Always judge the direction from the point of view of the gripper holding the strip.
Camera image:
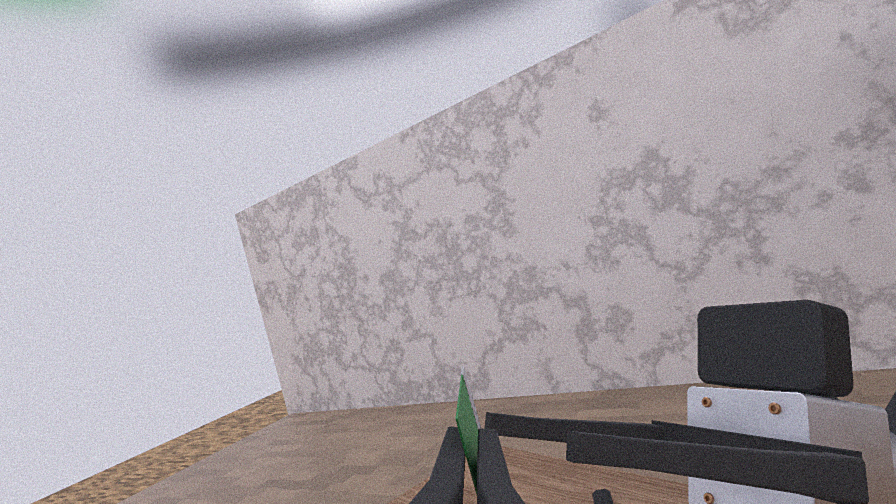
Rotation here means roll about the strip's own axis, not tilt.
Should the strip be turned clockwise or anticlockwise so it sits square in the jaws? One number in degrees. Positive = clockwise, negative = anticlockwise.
17
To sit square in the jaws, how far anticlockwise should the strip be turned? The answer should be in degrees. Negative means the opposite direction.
-17
